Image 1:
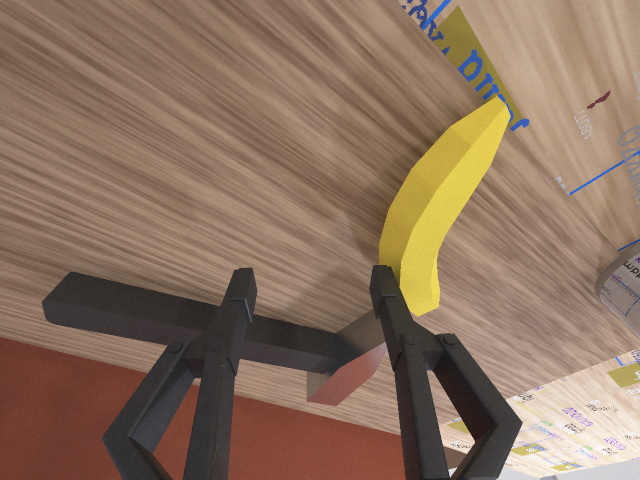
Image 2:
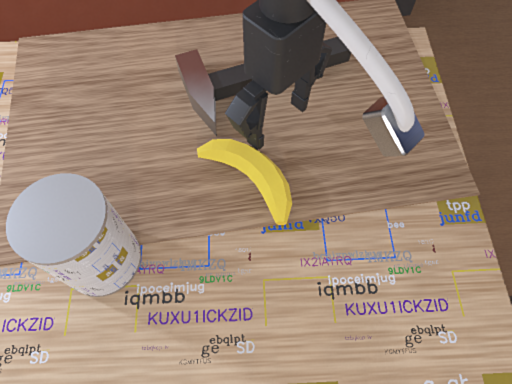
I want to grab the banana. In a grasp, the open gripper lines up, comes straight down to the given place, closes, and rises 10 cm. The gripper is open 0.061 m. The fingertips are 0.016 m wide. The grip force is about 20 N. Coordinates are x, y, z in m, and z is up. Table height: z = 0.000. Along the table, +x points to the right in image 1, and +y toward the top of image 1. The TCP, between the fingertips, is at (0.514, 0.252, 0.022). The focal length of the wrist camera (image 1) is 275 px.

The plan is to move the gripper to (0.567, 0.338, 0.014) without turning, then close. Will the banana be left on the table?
Yes

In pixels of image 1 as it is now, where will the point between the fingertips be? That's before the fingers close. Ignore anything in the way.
(454, 92)

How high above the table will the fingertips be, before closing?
0.014 m
